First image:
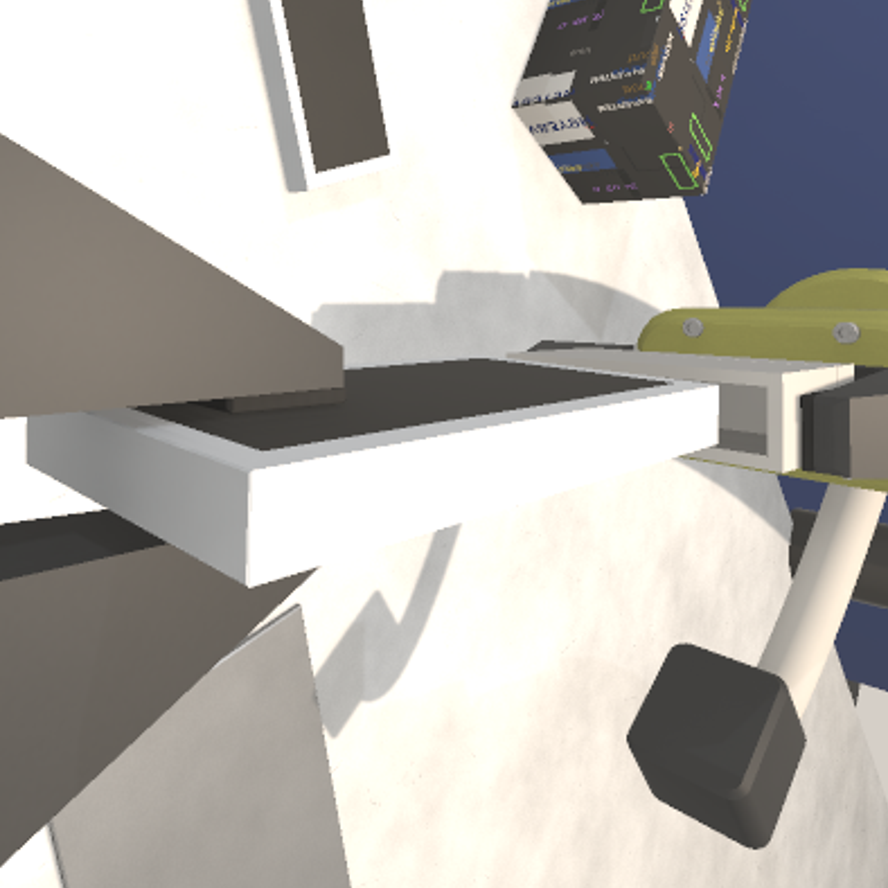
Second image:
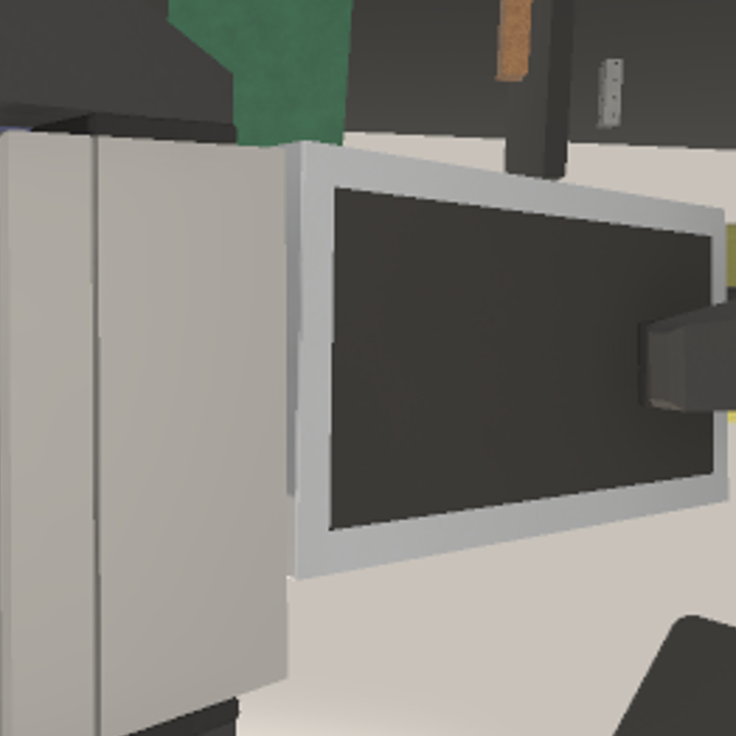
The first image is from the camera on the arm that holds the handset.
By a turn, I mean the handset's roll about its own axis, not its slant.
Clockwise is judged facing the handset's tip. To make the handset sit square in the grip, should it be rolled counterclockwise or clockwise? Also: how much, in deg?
3° clockwise

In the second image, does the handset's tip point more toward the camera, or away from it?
toward
